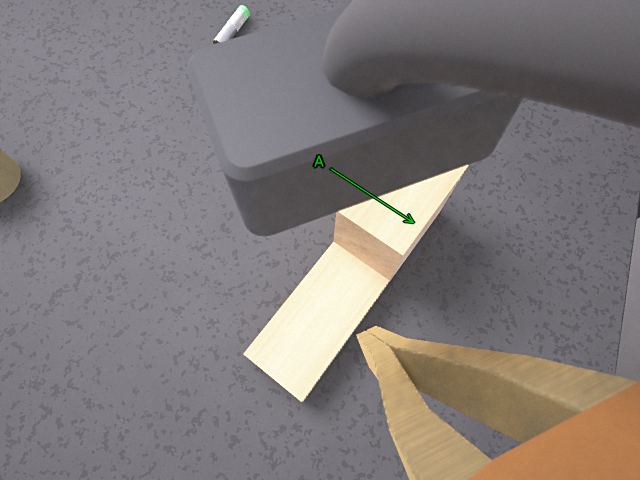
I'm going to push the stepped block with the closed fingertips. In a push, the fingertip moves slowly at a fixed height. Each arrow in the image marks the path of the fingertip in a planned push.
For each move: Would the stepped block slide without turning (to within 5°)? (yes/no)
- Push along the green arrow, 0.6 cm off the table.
no
